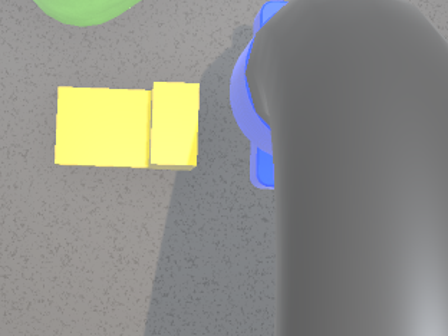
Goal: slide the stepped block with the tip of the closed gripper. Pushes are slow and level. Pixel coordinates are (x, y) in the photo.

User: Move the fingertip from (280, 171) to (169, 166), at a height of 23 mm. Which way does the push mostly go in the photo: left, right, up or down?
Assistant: left

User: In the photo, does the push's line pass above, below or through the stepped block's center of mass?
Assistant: Below it

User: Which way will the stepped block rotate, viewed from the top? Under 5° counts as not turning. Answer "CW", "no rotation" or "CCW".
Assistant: CW
